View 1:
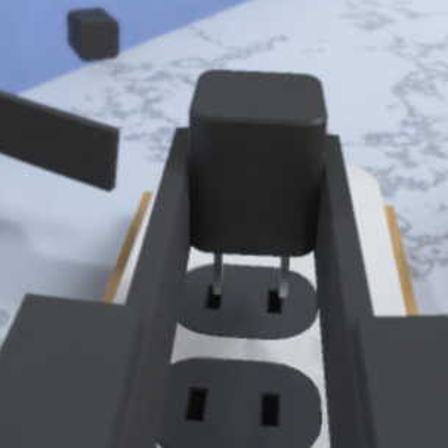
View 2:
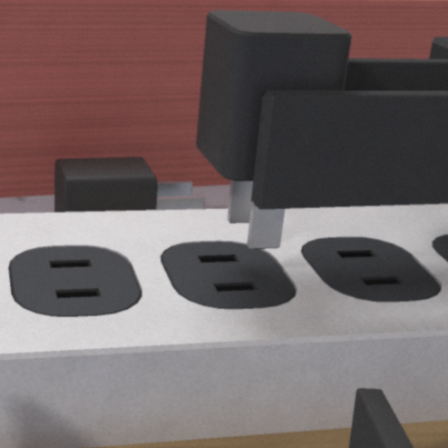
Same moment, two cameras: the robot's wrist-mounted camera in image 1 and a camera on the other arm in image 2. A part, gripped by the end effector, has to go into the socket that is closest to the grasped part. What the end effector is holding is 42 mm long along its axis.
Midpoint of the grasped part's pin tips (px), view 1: (250, 287)
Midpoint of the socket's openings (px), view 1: (244, 299)
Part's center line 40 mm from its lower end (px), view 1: (258, 102)
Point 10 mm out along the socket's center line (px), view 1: (245, 261)
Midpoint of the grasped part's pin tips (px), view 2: (252, 234)
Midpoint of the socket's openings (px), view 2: (226, 272)
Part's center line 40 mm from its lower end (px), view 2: (276, 31)
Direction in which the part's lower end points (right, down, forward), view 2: [-0.06, 0.91, 0.41]
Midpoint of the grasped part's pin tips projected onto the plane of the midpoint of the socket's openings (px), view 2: (248, 268)
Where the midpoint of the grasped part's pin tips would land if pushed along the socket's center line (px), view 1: (249, 315)
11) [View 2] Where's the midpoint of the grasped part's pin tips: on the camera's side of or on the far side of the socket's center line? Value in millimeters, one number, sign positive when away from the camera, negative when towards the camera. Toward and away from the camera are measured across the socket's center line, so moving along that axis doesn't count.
+2.9
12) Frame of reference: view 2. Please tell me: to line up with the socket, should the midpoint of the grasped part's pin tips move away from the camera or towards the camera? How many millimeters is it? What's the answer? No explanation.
Towards, 2.9 mm
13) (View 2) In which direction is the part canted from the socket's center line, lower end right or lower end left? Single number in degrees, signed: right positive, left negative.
0
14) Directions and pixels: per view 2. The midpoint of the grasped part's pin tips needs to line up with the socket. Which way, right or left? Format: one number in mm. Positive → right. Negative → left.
-4.3
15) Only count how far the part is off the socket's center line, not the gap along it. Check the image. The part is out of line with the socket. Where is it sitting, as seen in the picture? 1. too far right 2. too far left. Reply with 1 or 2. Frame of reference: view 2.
1
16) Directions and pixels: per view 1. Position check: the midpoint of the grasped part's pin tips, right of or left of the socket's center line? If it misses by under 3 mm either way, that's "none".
none
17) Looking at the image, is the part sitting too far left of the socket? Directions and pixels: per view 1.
No
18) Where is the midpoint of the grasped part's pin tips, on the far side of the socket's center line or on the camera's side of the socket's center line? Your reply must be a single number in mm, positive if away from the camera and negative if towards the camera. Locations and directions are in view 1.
-5.1
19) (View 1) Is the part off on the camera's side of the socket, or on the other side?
the camera's side
